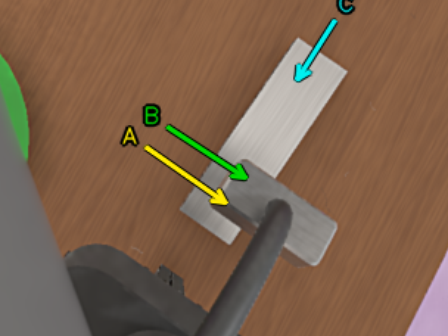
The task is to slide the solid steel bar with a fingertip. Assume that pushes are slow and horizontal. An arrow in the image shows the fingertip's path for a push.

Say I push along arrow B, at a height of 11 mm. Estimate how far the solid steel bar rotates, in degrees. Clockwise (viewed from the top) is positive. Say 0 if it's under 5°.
-25
